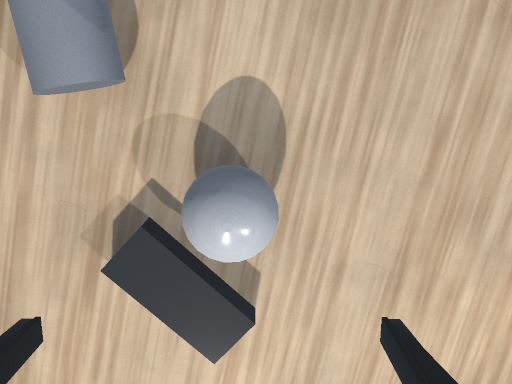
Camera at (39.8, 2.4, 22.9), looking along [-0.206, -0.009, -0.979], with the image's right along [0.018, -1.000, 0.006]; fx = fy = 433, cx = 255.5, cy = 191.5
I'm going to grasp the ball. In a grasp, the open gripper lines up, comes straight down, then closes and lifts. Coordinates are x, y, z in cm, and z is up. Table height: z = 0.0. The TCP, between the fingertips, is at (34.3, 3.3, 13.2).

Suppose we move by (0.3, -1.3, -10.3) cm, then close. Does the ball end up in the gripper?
Yes
